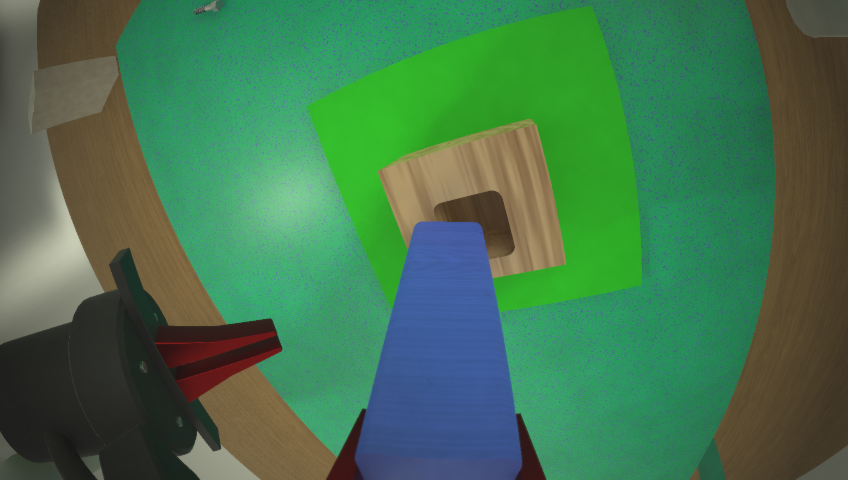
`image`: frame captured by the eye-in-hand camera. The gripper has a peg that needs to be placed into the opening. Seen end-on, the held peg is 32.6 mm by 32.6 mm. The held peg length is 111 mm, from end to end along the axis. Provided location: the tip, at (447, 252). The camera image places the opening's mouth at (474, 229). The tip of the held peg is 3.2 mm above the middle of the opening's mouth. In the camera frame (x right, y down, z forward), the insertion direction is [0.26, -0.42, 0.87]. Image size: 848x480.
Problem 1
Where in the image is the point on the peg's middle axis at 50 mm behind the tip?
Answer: (445, 318)
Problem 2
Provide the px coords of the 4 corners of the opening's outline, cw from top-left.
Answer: (430, 205), (499, 188), (516, 253), (451, 266)
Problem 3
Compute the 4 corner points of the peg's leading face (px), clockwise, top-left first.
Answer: (413, 221), (482, 222), (478, 281), (415, 280)
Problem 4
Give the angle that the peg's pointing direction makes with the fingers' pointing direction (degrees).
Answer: 4 deg
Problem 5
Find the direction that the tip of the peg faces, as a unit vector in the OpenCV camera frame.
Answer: [0.08, -0.43, 0.90]
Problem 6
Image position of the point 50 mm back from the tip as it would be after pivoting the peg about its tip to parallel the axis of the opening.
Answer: (419, 316)
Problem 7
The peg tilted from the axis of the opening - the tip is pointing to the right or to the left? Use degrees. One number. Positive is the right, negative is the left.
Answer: -10
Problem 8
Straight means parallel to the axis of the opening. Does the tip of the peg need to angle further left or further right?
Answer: Further right
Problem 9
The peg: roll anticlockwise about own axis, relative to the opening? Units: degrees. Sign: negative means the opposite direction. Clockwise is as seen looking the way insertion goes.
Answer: -19
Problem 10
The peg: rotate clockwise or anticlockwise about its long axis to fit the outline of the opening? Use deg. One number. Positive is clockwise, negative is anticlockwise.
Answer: -19
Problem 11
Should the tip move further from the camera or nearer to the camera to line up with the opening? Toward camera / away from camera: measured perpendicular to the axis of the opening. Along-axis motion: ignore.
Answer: Nearer
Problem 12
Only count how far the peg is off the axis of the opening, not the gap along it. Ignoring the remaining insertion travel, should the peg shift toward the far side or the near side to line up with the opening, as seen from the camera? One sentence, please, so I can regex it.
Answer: It should shift toward the near side.
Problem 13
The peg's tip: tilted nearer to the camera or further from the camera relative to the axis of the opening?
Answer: Further
